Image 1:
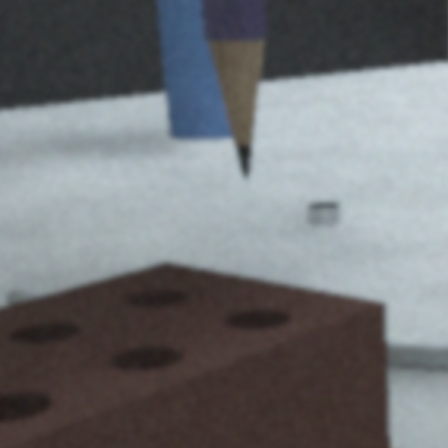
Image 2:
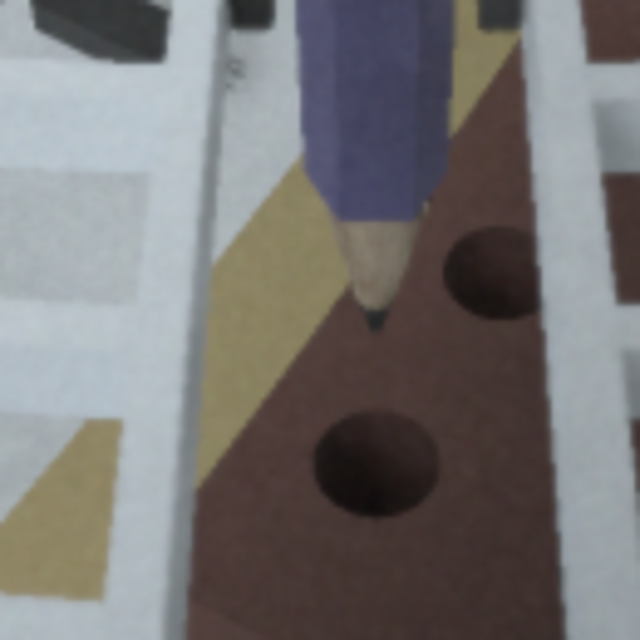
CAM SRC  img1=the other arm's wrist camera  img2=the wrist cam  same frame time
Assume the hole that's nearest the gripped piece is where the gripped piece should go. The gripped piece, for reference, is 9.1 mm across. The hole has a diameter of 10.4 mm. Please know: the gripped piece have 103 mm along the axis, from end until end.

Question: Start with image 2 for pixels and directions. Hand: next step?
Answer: It's lined up and straight, so push it straight in.
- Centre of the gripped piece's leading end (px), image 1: (246, 177)
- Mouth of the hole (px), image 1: (256, 319)
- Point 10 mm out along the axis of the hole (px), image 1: (252, 256)
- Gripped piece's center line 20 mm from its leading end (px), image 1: (235, 36)
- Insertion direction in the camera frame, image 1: [0.01, 0.93, 0.36]
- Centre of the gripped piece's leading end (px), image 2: (375, 328)
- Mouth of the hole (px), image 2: (376, 463)
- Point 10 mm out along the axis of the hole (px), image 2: (376, 407)
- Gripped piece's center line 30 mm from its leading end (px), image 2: (375, 67)
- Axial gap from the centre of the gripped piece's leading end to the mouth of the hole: 2.2 cm
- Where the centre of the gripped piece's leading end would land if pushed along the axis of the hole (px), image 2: (375, 461)
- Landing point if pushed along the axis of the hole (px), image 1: (257, 320)
